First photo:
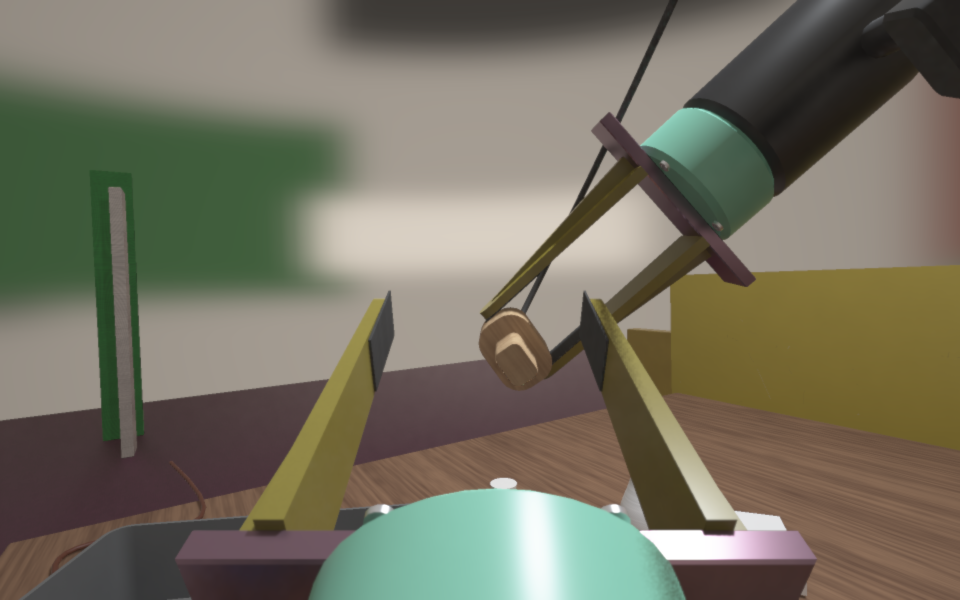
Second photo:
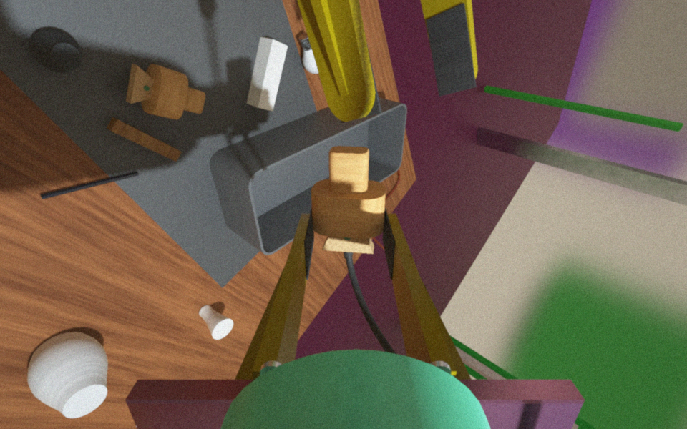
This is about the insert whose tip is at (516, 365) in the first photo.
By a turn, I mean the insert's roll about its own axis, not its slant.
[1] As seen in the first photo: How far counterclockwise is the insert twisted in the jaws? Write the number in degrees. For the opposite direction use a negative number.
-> -7.4

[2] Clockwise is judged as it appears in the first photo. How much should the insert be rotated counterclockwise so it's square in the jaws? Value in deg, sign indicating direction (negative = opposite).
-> 7.4

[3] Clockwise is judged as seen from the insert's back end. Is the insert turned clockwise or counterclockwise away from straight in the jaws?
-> counterclockwise
